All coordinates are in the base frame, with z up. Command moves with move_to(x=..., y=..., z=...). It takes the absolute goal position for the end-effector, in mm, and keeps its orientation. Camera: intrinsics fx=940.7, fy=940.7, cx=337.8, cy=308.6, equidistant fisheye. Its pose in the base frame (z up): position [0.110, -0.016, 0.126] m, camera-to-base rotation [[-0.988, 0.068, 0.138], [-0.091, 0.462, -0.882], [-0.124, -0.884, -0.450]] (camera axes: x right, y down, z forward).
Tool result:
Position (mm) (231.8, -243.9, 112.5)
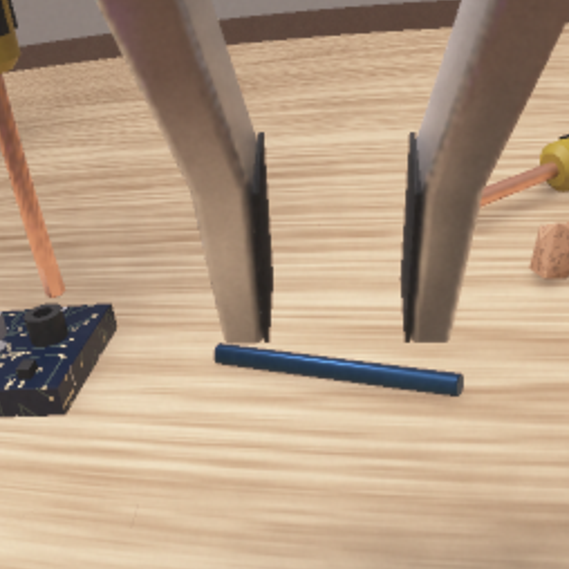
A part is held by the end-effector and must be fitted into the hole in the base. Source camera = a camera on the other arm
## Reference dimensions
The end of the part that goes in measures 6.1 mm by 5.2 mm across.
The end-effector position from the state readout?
(231.8, -243.9, 112.5)

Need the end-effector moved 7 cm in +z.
move_to(x=231.8, y=-243.9, z=182.5)
